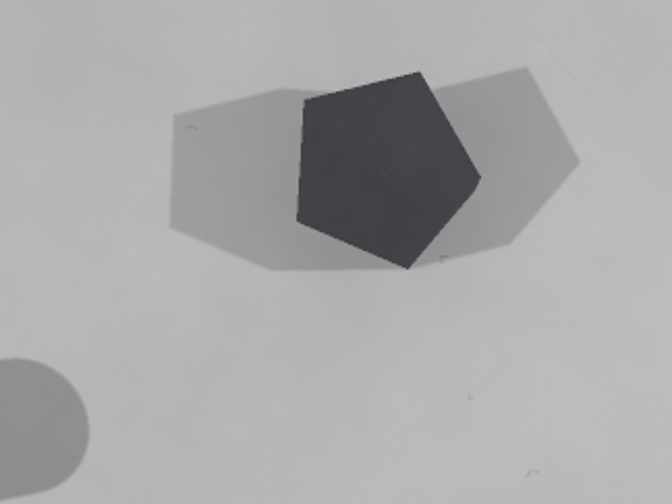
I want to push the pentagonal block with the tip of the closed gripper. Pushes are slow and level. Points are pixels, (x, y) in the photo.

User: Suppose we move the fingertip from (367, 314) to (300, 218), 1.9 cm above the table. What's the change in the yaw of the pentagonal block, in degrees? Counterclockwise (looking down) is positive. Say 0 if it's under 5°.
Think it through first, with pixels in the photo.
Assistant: In the photo, it goes mostly up.
The center of mass is at (384, 176).
The push's line passes left of the center of mass.
Pushing up, left of the center of mass, turns it clockwise.
Answer: -14
